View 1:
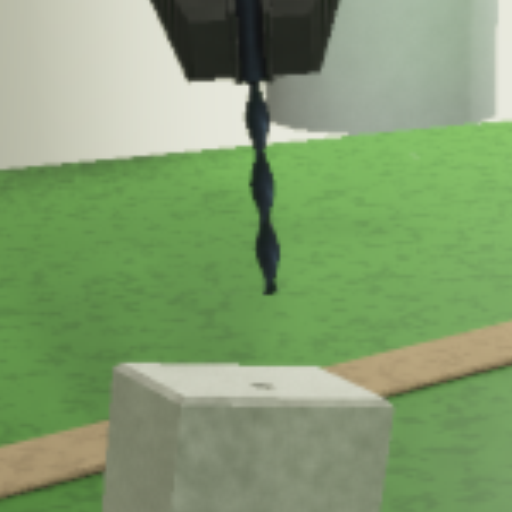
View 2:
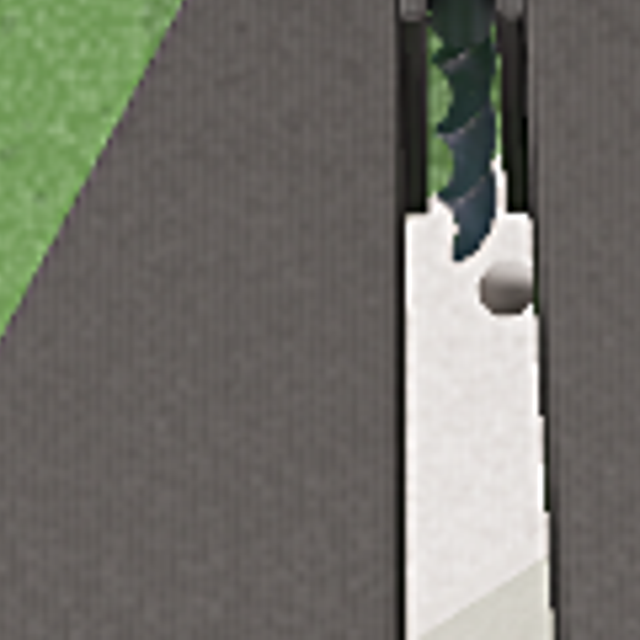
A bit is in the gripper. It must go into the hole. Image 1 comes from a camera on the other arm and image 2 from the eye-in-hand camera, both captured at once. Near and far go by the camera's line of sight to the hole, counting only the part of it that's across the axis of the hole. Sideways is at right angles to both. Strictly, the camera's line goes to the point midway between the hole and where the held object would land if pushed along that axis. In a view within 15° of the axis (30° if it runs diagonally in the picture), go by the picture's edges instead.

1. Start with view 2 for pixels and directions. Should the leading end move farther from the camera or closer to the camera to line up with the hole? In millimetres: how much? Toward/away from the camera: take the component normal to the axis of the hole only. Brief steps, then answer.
View 2: leading end at (469, 238), hole at (508, 287)
View 1: leading end at (270, 293), hole at (262, 386)
Let g be the gap along the axis, d the offset away from view 2's camera, and s the offset to the right in view 2
s ≈ -0.7 mm
In view 2 it looks 3.3 mm out along the axis: 0.41 g + 0.91 d = 3.3
In view 1 it looks 12.4 mm out along the axis: 0.98 g - 0.17 d - 0.08 s = 12.4
Solving: g = 12.3 mm, d = -1.9 mm
Answer: Farther, 1.9 mm
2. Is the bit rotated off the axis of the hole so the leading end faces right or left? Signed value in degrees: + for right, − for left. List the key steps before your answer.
Leading end at (469, 238)
20 mm back along its center line: (463, 79)
If it were straight, that would be at (389, 84)
The difference has a component of 68.1 px right
At about 19.68 px/mm, that's 68.1 / 19.68 = 3.5 mm
Its tail end leans asin(3.5 / 20) = 10° that way, so its leading end points left
Answer: -10
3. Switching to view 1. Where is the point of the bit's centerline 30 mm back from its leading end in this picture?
(252, 57)
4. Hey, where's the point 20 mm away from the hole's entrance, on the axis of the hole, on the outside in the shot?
(278, 237)
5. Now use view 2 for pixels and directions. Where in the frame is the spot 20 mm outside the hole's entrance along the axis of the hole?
(435, 145)
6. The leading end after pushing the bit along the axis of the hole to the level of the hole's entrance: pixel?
(512, 321)
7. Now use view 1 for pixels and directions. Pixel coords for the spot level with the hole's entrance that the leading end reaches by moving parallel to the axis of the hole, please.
(261, 383)
